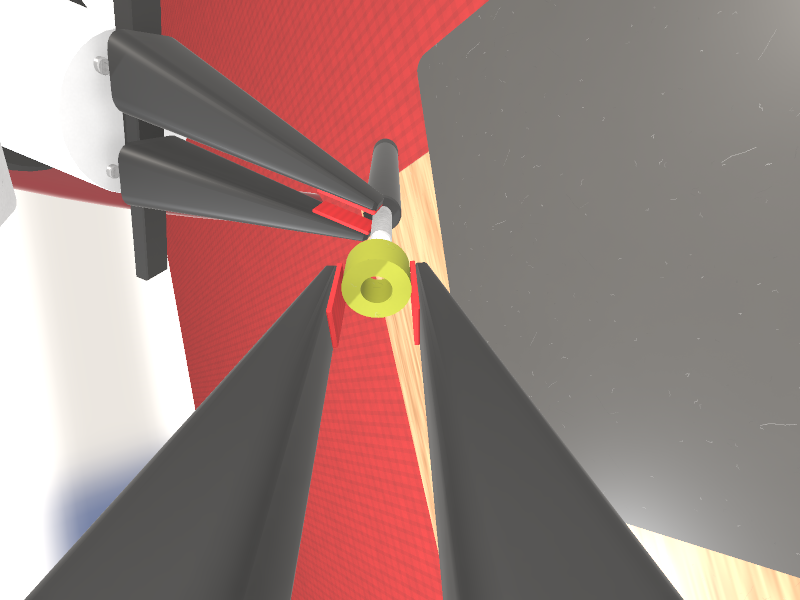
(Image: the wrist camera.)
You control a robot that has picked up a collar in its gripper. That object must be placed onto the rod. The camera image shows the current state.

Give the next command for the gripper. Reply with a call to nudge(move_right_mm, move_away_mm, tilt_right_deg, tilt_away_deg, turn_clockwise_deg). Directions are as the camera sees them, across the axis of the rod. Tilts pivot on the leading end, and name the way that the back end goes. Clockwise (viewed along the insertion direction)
nudge(0.5, 0.2, 0, 0, 0)
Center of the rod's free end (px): (380,241)
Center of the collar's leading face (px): (377,267)
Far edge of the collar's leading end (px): (376,293)
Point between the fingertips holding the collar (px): (377,279)
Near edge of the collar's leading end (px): (379,238)
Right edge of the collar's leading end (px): (409,269)
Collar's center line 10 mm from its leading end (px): (376,286)
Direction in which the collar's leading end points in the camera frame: [-0.02, -0.58, 0.82]
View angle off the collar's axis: 30°
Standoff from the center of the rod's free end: 17.5 mm
